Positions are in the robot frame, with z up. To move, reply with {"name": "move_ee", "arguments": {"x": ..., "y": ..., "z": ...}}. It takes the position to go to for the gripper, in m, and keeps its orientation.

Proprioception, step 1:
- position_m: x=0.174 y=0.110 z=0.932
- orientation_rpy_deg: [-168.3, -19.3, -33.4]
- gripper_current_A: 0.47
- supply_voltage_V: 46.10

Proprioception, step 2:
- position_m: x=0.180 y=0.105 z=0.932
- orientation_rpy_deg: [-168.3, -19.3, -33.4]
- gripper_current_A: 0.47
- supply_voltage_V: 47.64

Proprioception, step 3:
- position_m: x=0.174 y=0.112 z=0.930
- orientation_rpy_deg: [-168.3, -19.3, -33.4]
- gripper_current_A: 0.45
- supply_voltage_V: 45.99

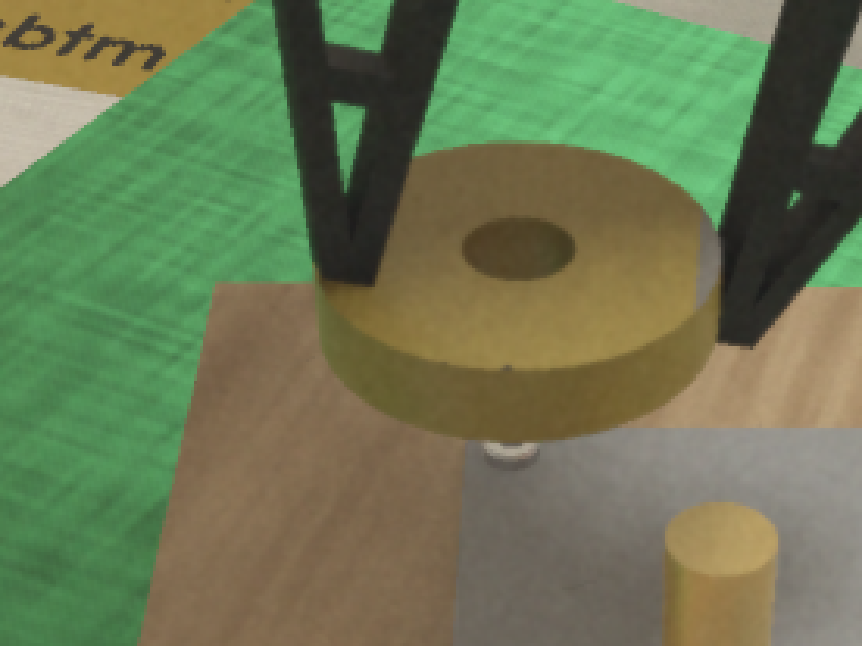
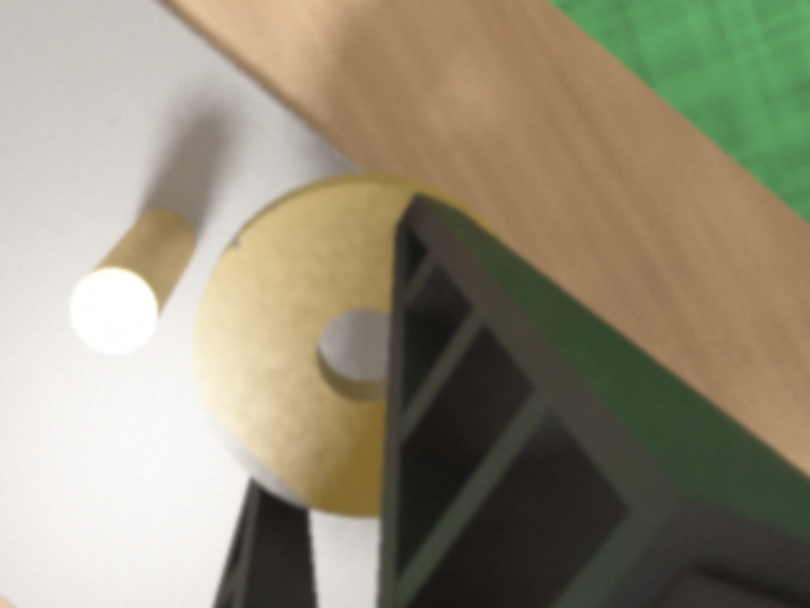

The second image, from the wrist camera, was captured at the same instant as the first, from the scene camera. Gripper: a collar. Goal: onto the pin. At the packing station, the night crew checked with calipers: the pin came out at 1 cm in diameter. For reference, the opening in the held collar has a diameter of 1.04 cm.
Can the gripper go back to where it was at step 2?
{"name": "move_ee", "arguments": {"x": 0.180, "y": 0.105, "z": 0.932}}
